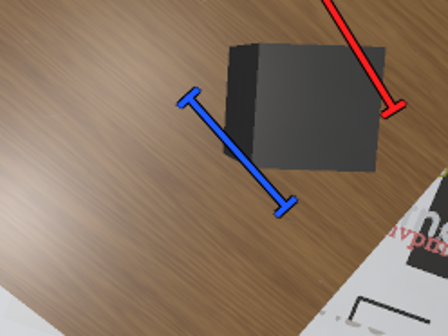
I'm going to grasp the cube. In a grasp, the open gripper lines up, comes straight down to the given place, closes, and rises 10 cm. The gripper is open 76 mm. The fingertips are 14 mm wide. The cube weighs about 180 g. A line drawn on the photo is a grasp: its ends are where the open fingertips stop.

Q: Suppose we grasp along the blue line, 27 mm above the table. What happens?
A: It slips out as the fingers close.
